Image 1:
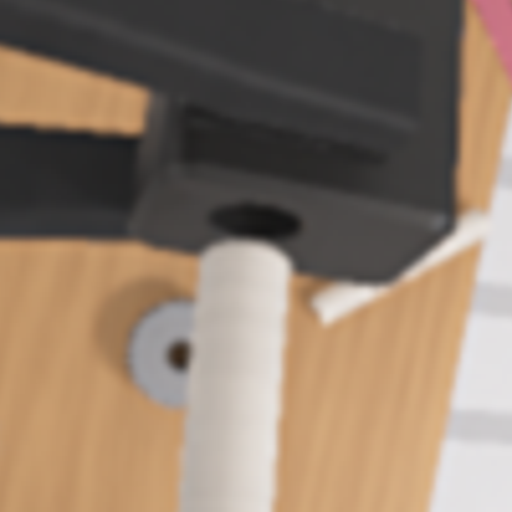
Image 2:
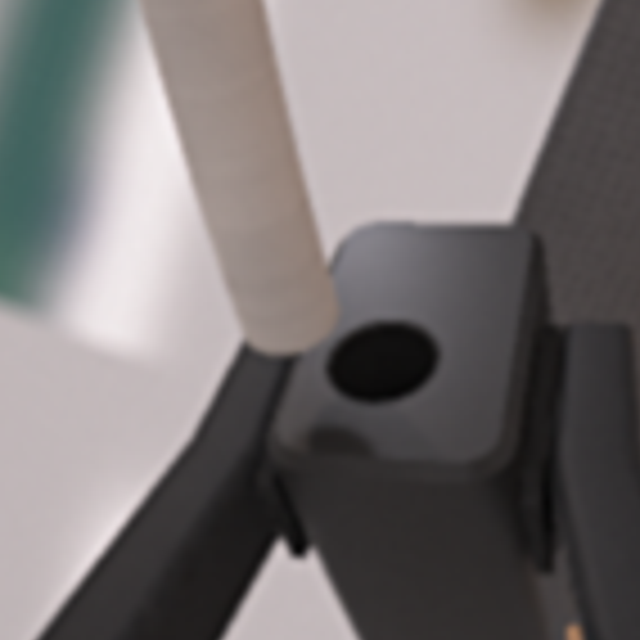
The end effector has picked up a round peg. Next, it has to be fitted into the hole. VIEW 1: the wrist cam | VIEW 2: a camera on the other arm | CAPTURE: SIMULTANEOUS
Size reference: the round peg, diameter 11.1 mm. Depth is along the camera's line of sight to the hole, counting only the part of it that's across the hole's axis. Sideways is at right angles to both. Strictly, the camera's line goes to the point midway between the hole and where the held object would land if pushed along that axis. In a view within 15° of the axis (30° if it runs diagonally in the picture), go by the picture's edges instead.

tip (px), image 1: (245, 255)
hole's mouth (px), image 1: (254, 224)
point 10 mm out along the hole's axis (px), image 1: (248, 294)
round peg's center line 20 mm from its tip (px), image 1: (232, 410)
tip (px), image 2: (291, 323)
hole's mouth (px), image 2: (382, 360)
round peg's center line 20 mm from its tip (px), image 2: (246, 172)
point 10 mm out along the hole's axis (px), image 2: (365, 295)
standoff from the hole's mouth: 8.1 mm
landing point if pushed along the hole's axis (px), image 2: (309, 375)
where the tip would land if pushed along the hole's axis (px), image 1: (251, 196)

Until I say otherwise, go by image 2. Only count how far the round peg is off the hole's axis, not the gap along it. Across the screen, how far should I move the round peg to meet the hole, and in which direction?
8.6 mm to the right

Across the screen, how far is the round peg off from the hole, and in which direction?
8.6 mm to the left
